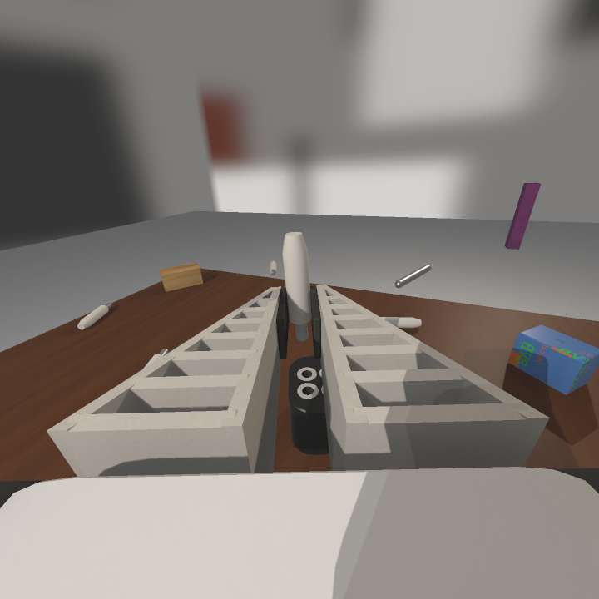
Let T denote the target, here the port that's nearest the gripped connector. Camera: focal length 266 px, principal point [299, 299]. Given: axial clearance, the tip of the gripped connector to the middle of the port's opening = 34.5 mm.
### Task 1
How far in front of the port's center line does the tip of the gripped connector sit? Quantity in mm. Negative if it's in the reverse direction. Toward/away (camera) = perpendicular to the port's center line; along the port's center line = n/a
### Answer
+3
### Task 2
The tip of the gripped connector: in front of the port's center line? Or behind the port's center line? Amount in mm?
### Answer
3 mm in front
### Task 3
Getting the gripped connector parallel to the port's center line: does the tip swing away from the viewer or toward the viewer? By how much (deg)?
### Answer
0°
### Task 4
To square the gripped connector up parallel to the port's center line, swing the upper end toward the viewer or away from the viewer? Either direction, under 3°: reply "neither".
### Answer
neither
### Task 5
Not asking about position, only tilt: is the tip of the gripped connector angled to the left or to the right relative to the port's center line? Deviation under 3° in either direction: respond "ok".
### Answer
ok
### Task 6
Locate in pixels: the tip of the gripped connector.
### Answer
[302, 338]
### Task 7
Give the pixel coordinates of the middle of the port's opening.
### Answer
[307, 390]
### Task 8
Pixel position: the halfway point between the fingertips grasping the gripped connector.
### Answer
[299, 303]
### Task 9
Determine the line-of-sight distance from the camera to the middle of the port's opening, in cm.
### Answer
14.7 cm
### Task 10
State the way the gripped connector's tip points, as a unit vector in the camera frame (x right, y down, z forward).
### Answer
[0.08, 0.89, 0.45]
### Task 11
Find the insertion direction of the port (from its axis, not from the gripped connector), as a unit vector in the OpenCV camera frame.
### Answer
[0.04, 0.90, 0.44]
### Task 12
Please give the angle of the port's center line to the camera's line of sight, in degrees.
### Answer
45
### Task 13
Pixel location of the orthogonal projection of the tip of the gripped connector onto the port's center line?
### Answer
[306, 335]
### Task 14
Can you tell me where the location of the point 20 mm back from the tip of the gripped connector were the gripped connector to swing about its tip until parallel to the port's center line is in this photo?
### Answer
[300, 299]
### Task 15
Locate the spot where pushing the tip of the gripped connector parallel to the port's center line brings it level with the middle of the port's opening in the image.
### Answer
[304, 394]
